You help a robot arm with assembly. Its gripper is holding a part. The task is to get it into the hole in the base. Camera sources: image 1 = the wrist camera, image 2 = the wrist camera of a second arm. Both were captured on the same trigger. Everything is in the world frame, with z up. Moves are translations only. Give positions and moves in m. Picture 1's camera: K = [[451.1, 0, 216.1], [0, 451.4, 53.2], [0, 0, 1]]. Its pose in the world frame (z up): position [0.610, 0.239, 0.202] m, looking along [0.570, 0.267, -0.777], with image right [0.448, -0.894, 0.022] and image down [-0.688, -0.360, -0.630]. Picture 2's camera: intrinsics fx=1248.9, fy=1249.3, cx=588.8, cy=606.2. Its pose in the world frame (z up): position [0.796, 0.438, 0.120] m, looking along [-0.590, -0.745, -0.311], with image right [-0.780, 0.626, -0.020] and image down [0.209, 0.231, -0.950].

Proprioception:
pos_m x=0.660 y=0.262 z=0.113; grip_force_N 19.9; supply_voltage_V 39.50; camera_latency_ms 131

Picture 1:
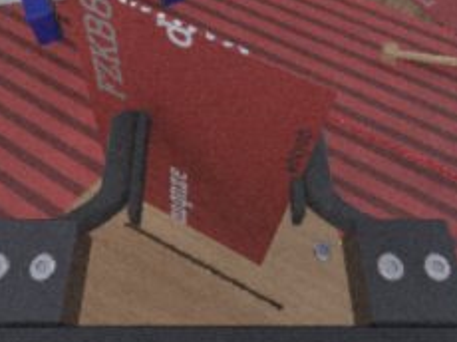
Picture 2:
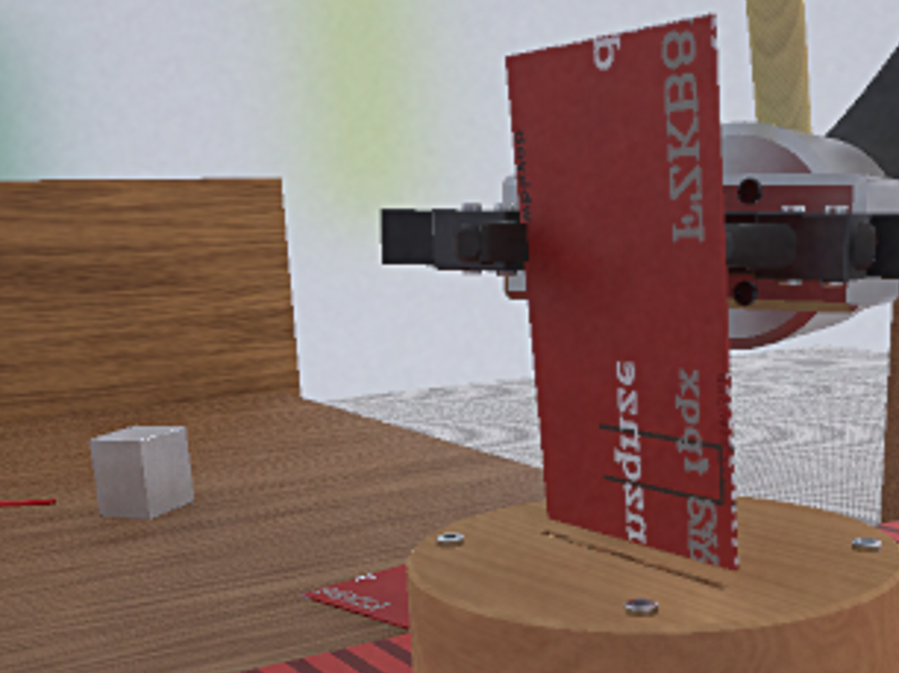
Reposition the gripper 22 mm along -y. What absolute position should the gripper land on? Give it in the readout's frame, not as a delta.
x=0.660 y=0.240 z=0.113
